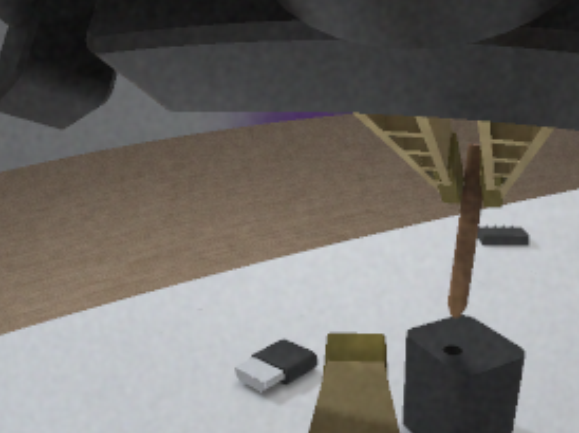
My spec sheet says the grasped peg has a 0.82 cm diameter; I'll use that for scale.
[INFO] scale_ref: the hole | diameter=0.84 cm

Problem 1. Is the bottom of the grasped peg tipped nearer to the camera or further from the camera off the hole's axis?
nearer

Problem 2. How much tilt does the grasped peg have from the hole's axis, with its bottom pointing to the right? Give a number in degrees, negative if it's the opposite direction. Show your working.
Bottom at (455, 316)
50 mm back along its center line: (472, 195)
If it were straight, that would be at (464, 198)
The difference has a component of 8.4 px to the right
At about 2.6 px/mm, that's 8.4 / 2.6 = 3.2 mm
Its rear end leans asin(3.2 / 50) = 4° that way, so its bottom points to the left
Final answer: -4
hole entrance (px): (452, 350)
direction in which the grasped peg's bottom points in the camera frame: [-0.09, 0.93, 0.36]
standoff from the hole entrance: 16.0 mm
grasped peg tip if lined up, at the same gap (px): (455, 316)
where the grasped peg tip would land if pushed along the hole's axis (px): (452, 350)
